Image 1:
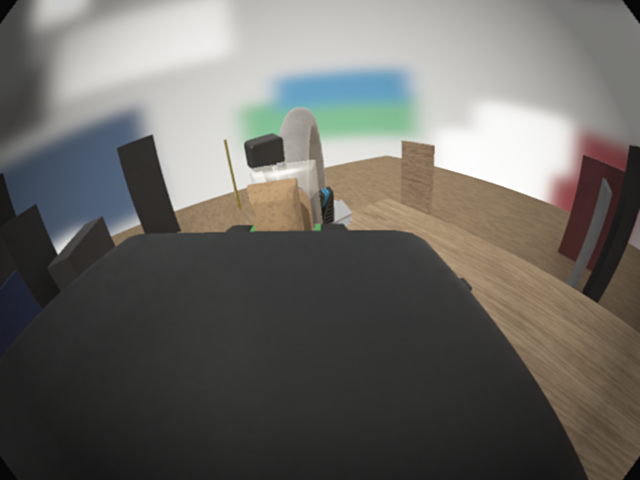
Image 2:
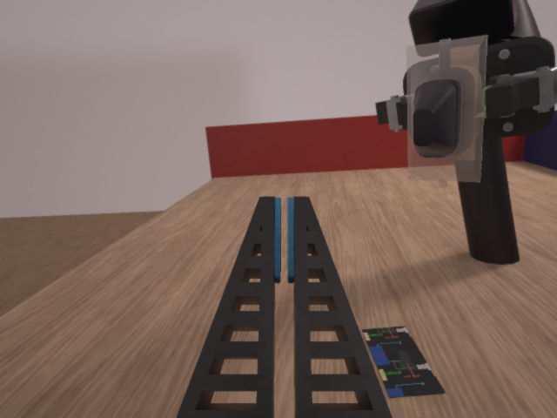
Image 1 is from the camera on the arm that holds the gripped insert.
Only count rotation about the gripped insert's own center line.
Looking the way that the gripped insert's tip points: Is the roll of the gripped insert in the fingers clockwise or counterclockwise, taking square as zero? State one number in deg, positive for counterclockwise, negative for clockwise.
6
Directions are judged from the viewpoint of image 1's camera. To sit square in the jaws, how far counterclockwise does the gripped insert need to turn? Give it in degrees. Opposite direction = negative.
-6
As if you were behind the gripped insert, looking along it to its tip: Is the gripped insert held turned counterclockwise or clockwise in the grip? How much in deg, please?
Counterclockwise, 6°
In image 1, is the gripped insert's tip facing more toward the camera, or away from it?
Away
